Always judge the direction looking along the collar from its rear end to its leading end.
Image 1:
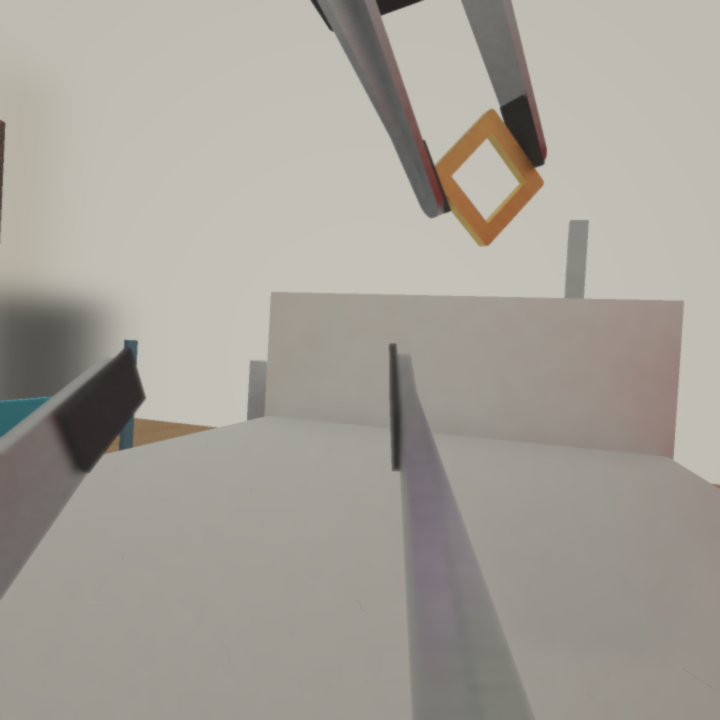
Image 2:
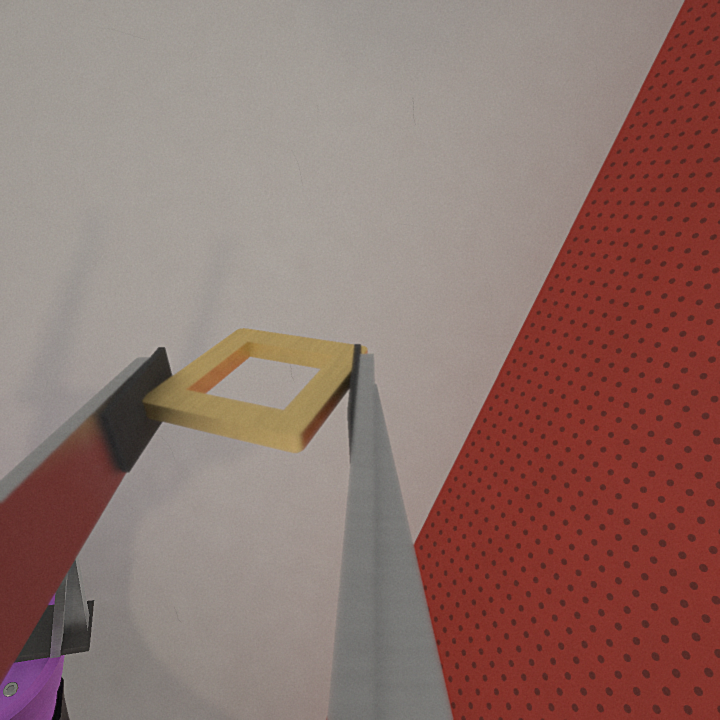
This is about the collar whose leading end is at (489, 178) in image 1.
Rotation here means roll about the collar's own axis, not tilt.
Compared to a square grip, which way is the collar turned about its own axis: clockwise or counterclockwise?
clockwise
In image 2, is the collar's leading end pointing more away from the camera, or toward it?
away
